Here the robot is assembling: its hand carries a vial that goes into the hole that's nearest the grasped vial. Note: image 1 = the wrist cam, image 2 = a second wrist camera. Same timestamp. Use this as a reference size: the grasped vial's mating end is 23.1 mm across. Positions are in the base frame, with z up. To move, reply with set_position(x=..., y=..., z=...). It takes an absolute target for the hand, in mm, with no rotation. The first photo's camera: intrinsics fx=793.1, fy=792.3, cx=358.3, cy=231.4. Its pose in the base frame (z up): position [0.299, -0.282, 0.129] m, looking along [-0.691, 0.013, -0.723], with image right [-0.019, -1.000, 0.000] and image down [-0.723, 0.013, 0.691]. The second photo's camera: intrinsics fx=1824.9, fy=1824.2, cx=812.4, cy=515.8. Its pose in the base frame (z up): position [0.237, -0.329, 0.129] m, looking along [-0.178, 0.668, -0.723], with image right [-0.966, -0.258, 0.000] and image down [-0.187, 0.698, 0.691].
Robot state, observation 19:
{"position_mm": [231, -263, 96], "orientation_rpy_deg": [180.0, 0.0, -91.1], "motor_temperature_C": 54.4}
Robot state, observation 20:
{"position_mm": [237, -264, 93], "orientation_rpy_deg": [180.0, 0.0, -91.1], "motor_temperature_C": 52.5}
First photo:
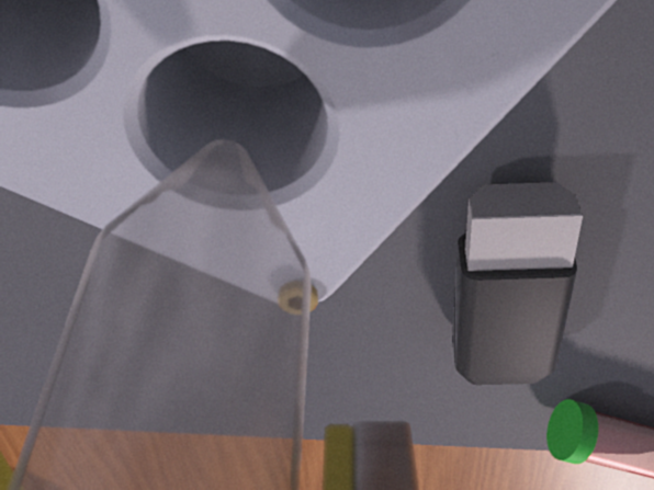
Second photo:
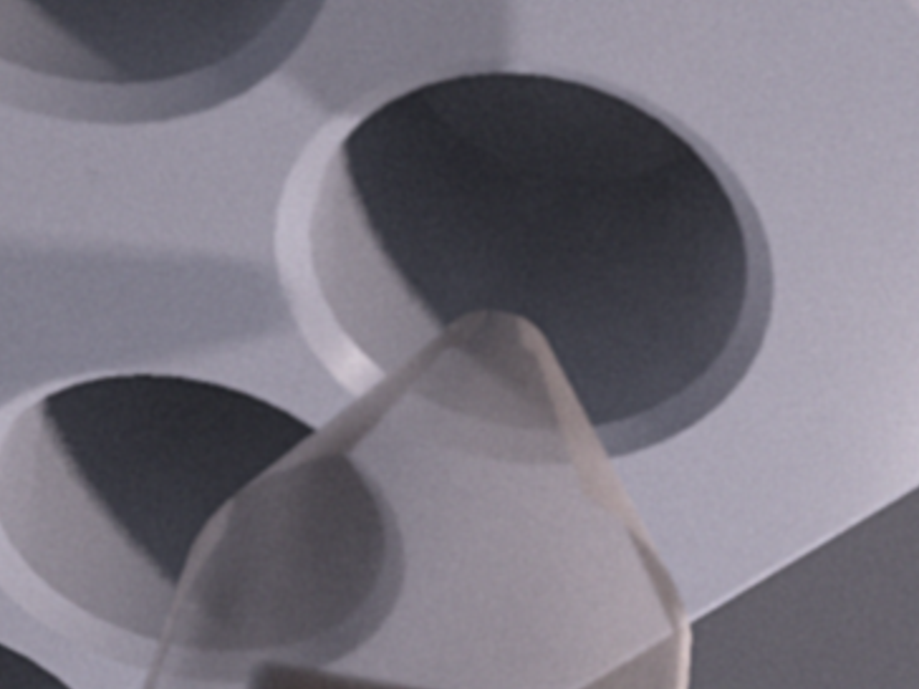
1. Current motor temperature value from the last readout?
52.5 C

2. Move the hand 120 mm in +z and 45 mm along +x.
set_position(x=282, y=-264, z=213)

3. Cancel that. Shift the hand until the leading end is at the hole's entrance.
set_position(x=236, y=-264, z=86)

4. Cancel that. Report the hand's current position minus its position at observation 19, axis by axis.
[6, -1, -3]

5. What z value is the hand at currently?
93
